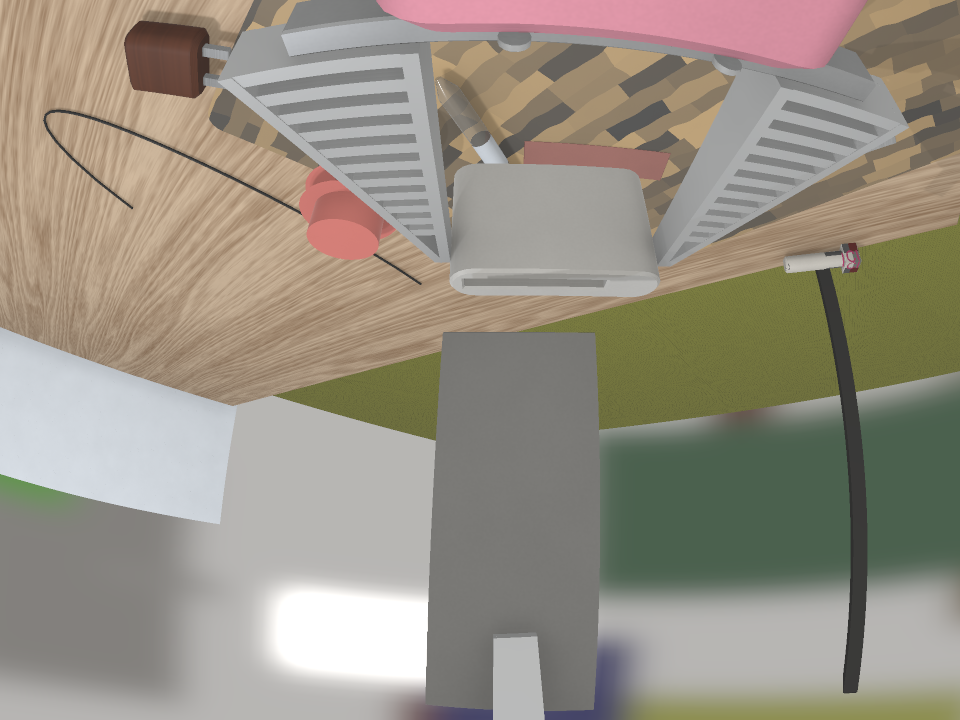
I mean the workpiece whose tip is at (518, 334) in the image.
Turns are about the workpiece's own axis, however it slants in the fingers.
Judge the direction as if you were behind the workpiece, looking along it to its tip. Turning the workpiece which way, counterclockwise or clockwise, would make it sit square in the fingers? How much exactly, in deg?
3° clockwise
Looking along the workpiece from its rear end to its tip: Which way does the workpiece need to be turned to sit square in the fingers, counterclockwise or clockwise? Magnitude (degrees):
3° clockwise
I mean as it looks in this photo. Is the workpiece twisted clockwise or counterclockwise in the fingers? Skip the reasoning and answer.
counterclockwise
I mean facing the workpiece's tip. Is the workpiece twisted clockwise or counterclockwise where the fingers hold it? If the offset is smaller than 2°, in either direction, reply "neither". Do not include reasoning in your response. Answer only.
clockwise
